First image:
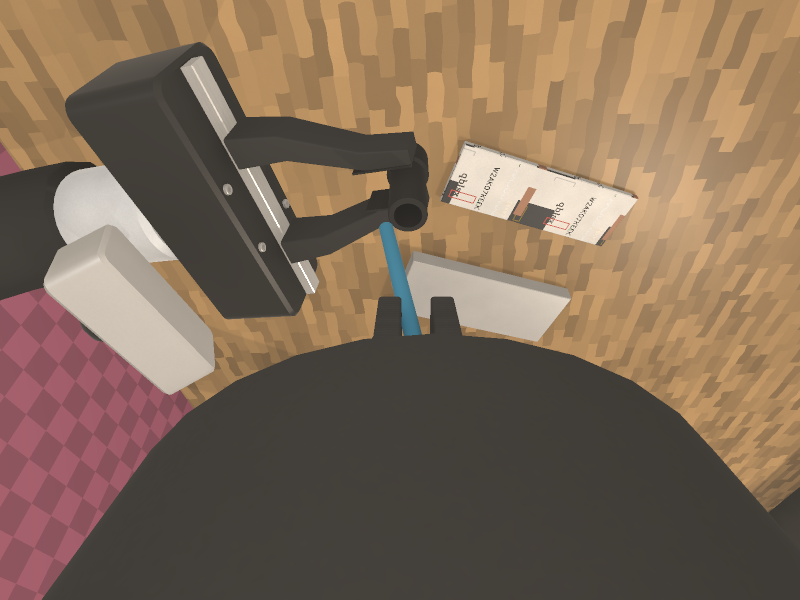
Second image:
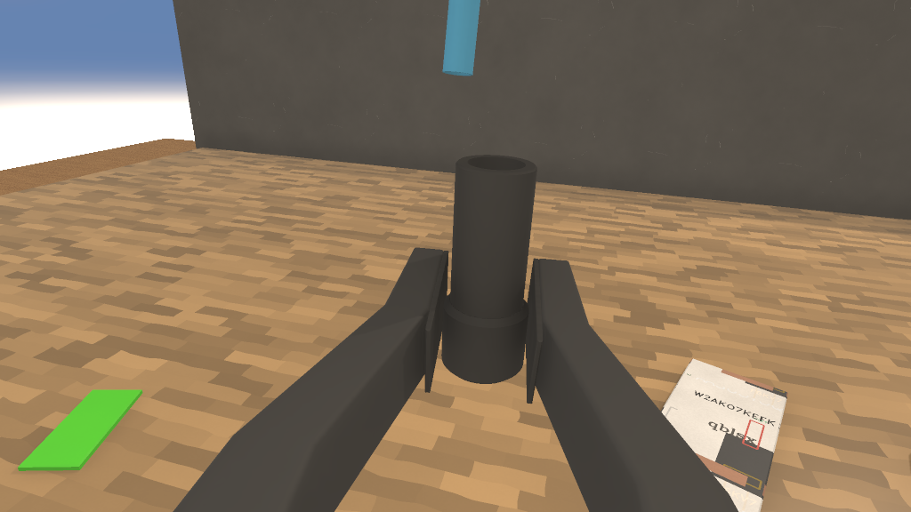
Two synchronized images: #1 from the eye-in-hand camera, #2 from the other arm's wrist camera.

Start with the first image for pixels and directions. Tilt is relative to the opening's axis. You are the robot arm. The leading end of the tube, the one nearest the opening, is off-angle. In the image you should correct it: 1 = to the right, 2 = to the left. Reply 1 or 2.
1

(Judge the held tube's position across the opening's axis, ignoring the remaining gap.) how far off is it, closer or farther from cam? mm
closer, 6 mm

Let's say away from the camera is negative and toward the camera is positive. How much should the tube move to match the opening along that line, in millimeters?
-6 mm

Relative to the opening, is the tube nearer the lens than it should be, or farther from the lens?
Nearer

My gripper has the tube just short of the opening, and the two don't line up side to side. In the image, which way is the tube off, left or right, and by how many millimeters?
Left, 8 mm

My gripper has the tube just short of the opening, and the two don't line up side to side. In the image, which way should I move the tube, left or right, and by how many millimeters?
Right, 8 mm
